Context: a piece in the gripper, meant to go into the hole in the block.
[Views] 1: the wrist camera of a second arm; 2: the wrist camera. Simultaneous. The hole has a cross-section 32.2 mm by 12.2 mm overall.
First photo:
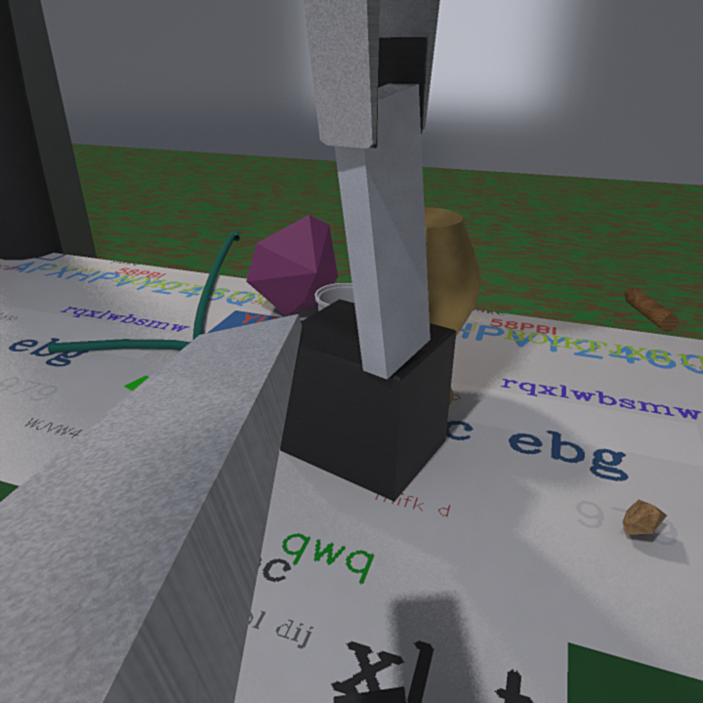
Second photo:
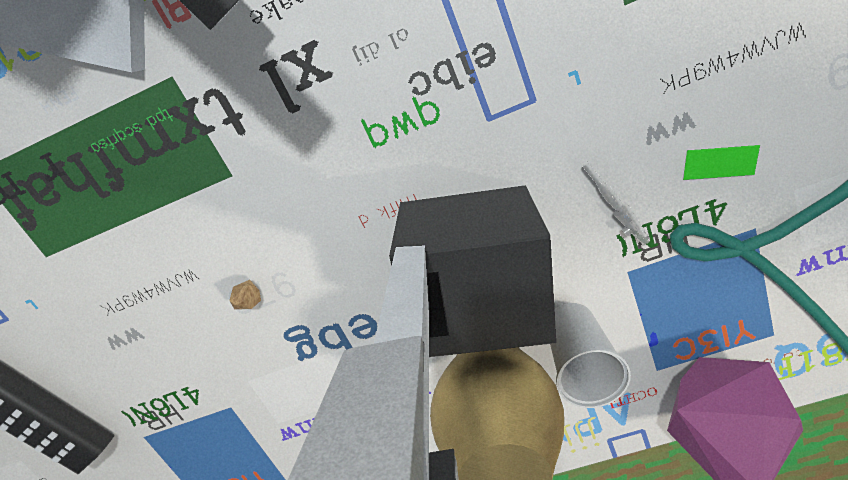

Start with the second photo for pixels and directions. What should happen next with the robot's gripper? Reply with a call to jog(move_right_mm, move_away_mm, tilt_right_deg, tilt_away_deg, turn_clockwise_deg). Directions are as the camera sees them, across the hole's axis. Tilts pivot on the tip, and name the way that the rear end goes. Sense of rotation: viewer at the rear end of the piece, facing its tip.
jog(7.5, 13.1, 0, 9, -5)
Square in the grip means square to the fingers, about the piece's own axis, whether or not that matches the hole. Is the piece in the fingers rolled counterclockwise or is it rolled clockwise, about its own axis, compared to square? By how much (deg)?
10° clockwise
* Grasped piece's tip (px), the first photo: (397, 354)
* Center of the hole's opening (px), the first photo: (404, 344)
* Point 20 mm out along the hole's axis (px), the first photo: (406, 302)
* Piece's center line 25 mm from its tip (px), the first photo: (393, 302)
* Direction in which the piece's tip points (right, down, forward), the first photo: [0.11, 0.82, 0.56]
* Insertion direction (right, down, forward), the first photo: [0.00, 0.88, 0.48]
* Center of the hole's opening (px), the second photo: (429, 307)
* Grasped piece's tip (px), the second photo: (412, 283)
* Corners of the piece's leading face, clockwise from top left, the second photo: (395, 247), (424, 245), (429, 317), (401, 318)
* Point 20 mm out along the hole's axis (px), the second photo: (428, 334)
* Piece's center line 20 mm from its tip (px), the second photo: (411, 301)
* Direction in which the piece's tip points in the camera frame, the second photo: [0.00, -0.27, 0.96]
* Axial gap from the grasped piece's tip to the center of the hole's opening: 3 mm
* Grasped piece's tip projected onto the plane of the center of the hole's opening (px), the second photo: (413, 279)
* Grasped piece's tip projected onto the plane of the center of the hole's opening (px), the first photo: (397, 361)
